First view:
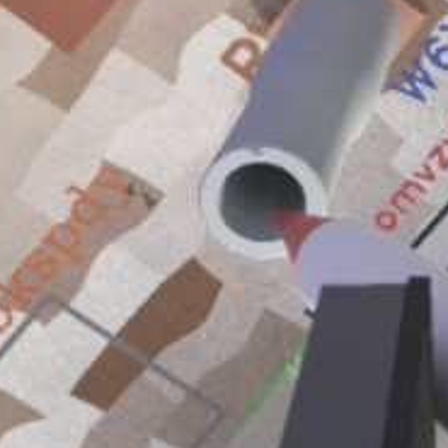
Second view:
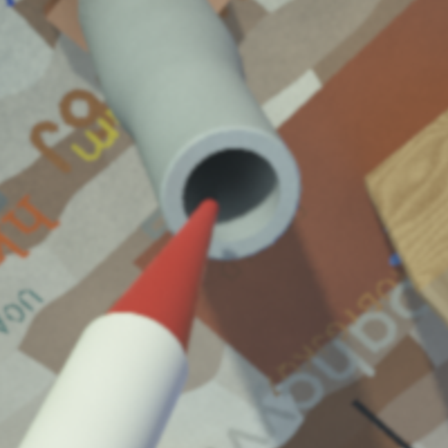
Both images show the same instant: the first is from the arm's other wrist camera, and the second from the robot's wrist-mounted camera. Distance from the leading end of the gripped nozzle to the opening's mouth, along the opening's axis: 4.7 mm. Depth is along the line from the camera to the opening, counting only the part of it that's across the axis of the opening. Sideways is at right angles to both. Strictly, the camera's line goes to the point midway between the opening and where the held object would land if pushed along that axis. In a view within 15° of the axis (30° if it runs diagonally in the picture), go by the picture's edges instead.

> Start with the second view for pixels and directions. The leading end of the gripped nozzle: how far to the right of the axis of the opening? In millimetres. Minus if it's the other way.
-2.9
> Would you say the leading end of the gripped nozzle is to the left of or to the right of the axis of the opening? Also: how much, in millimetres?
2.9 mm left
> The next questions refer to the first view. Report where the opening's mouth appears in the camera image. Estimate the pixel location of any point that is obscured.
(262, 202)
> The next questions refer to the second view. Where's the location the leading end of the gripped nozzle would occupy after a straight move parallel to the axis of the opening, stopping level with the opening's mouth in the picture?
(203, 193)
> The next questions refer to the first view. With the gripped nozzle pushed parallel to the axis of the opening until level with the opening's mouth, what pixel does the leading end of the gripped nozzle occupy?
(287, 203)
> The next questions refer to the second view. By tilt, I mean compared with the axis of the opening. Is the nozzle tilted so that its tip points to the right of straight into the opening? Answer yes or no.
yes
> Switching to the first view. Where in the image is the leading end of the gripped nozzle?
(281, 216)
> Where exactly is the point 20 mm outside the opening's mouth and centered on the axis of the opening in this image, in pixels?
(232, 265)
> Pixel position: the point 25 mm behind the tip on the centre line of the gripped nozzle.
(330, 255)
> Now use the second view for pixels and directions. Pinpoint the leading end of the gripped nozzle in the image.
(210, 207)
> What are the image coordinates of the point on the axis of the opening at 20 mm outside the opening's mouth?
(264, 260)
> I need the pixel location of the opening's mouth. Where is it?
(231, 195)
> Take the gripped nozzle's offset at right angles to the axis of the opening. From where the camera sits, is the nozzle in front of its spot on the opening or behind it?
in front
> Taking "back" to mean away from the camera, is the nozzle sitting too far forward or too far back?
too far forward
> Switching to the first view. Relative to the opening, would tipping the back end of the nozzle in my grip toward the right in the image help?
No
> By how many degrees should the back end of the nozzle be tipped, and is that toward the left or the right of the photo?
16°, toward the left.
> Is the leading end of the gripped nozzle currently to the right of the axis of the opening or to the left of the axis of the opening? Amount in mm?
3.2 mm right
